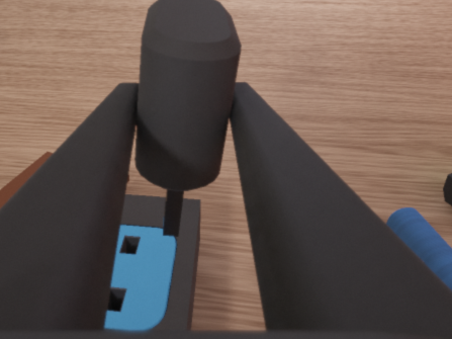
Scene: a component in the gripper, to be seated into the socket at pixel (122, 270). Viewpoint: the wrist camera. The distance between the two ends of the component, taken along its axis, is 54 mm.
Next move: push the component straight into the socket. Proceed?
No. Swing the component's rear end 6° left, pivoting on its tip. Twist it 7° clockwise, as seen from its rear end. Shift the component 16.1 mm left and 8.0 mm away from the camera. Then push it straight in.
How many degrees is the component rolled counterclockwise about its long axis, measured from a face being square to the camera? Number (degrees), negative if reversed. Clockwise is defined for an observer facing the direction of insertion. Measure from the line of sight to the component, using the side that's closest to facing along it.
3
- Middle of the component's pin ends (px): (171, 199)
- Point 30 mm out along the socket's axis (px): (115, 199)
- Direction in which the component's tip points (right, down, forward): [-0.09, 0.88, 0.47]
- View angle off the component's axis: 48°
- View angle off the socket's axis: 41°
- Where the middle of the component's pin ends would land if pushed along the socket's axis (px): (173, 285)
